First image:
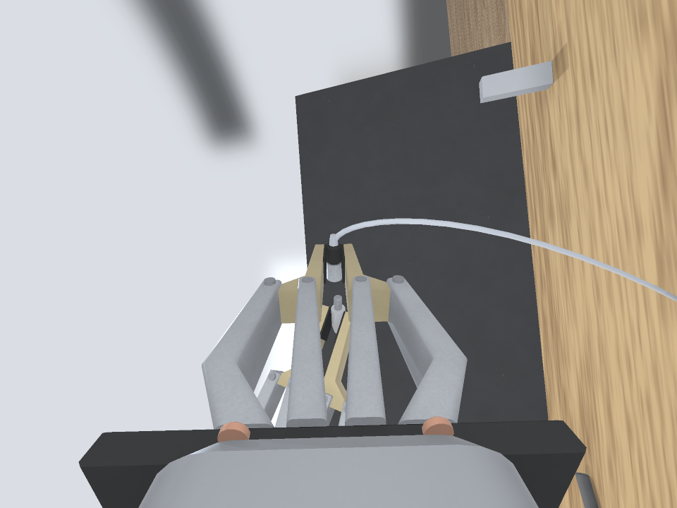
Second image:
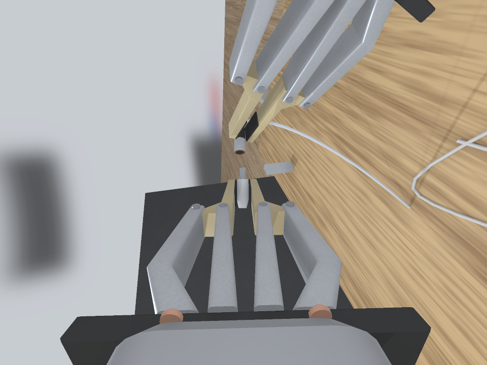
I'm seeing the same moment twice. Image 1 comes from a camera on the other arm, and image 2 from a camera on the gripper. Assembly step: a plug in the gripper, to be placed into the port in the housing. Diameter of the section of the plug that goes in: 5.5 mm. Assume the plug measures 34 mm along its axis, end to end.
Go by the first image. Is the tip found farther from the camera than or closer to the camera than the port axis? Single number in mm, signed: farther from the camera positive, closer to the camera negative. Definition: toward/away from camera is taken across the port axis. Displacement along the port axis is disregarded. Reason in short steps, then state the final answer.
The first image: tip at (337, 296), port at (334, 277)
The second image: tip at (243, 167), port at (239, 152)
Let g be the gap along the axis, d the offset away from the first image's camera, and s the offset to the right in the first image
s ≈ 1.9 mm
In the first image it looks 12.7 mm out along the axis: 0.83 g - 0.56 d = 12.7
In the second image it looks 12.5 mm out along the axis: 0.9 g + 0.4 d + 0.18 s = 12.5
Solving: g = 14.2 mm, d = -1.6 mm
=> -1.6
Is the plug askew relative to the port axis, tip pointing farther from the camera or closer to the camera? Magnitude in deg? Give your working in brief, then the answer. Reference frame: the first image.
Tip at (337, 296)
20 mm back along its center line: (338, 317)
If it were straight, that would be at (338, 319)
The difference has a component of 1.9 px farther from the camera
At about 1.0 px/mm, that's 1.9 / 1.0 = 1.9 mm
Its rear end leans asin(1.9 / 20) = 5° that way, so its tip points closer to the camera
=> Closer, 5°
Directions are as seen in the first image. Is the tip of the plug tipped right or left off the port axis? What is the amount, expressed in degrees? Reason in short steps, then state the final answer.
Tip at (337, 296)
20 mm back along its center line: (338, 317)
If it were straight, that would be at (338, 319)
The difference has a component of 0.1 px right
At about 1.42 px/mm, that's 0.1 / 1.42 = 0.1 mm
Its rear end leans asin(0.1 / 20) = 0° that way
=> 0°
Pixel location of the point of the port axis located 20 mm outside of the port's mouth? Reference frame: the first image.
(335, 302)
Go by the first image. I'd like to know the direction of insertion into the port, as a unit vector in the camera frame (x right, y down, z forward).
[-0.01, -0.87, -0.49]
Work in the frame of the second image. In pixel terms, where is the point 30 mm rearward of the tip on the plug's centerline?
(242, 203)
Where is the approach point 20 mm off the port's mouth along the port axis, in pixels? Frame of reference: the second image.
(240, 174)
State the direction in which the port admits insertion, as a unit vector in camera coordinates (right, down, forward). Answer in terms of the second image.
[-0.03, -0.96, 0.29]
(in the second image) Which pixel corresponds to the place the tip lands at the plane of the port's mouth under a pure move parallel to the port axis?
(242, 151)
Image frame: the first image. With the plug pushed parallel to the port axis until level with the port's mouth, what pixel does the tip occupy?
(337, 279)
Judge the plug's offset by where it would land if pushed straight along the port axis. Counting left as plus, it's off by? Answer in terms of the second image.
-2.4 mm
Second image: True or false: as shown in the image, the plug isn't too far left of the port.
True
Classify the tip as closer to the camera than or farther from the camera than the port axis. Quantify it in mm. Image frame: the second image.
Closer, 0.7 mm
